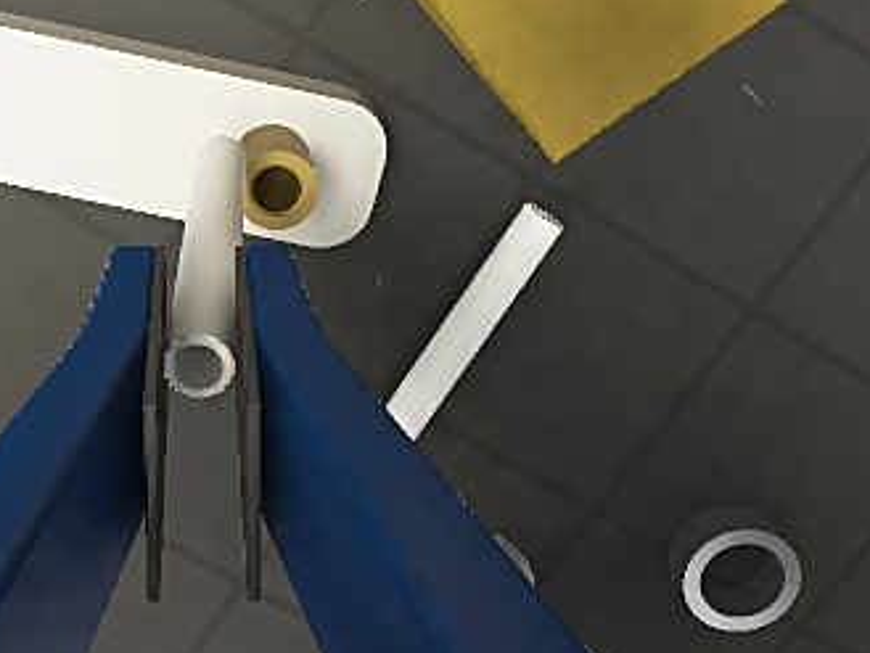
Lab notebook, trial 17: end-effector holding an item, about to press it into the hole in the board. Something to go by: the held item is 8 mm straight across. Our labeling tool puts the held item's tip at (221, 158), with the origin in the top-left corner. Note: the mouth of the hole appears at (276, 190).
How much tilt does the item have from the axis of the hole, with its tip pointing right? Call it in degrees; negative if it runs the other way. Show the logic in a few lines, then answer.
Tip at (221, 158)
50 mm back along its center line: (204, 309)
If it were straight, that would be at (230, 294)
The difference has a component of 27.3 px left
At about 8.23 px/mm, that's 27.3 / 8.23 = 3.3 mm
Its back end leans asin(3.3 / 50) = 4° that way, so its tip points right
Answer: 4
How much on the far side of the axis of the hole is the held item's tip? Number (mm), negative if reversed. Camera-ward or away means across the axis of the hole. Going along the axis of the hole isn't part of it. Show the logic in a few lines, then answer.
Tip at (221, 158), hole at (276, 190)
Gap along the axis ≈ 8.4 mm
Pushed straight in, it lands at (220, 142)
Its miss has a component of 54.8 px toward the camera
Scale that way ≈ 5.66 px/mm
Offset = 54.8 / 5.66 = 9.7 mm
Answer: -9.7
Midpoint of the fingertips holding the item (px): (201, 324)
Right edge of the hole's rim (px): (301, 187)
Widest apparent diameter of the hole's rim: 49 px
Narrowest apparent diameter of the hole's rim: 46 px
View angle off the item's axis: 22 degrees
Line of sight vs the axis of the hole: 21 degrees
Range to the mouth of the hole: 21.2 cm
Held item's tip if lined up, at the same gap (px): (280, 209)
